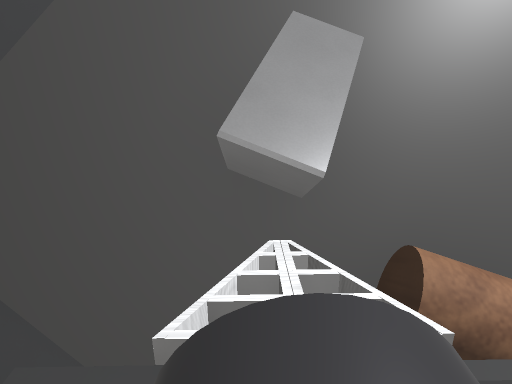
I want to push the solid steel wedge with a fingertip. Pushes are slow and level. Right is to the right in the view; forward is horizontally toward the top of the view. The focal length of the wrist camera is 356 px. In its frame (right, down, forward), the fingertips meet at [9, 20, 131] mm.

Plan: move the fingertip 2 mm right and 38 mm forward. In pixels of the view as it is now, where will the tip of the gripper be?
[283, 144]

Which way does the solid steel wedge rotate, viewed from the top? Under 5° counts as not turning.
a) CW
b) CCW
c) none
c

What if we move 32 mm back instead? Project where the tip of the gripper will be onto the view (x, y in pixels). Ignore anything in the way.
[280, 337]

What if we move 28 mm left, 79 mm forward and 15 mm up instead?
[201, 21]

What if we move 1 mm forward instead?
[279, 244]
